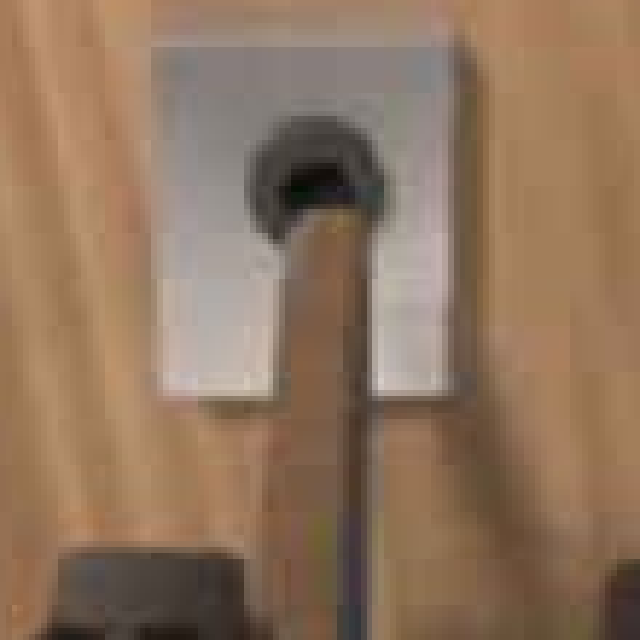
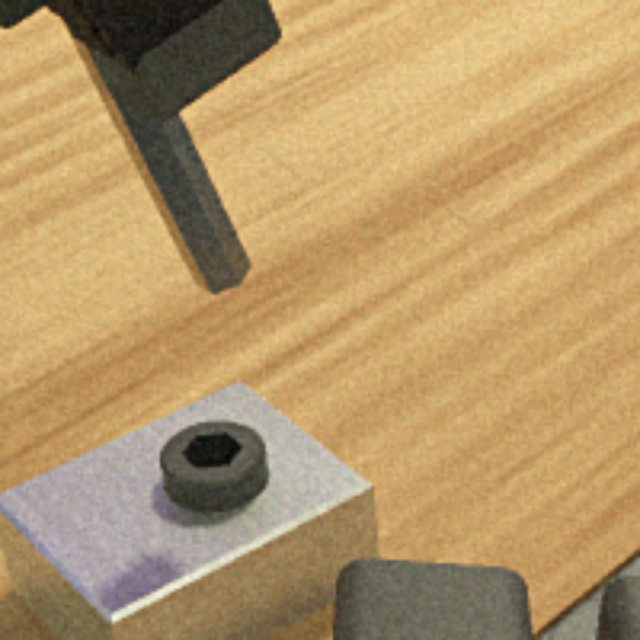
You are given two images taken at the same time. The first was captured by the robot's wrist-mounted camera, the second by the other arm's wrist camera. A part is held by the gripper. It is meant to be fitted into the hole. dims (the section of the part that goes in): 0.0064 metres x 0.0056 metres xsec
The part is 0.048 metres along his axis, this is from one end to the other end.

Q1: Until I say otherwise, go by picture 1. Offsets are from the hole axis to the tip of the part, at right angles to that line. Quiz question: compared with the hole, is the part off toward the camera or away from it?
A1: Toward it

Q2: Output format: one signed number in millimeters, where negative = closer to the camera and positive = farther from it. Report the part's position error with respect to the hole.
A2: -4.6

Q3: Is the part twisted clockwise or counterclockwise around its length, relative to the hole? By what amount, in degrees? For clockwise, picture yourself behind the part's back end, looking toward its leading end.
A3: 0.0 deg

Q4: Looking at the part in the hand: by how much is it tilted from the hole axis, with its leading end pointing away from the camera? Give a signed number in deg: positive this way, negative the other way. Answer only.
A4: -14.4

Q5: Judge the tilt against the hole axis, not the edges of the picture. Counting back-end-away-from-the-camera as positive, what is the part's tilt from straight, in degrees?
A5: 14.4 degrees

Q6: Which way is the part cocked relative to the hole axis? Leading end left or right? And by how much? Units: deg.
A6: Right, 4.8 deg

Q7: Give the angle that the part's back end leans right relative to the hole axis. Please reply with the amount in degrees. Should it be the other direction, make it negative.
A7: -4.8
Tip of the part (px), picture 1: (328, 238)
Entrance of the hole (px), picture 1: (317, 196)
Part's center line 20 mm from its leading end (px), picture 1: (319, 433)
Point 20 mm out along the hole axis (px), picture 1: (325, 291)
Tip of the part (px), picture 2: (225, 277)
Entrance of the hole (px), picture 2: (212, 450)
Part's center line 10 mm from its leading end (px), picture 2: (189, 205)
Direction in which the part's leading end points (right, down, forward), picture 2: [0.26, 0.67, 0.69]
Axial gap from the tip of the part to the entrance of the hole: 21.2 mm
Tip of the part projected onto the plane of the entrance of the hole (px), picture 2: (247, 434)
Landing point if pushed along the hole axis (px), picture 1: (319, 145)
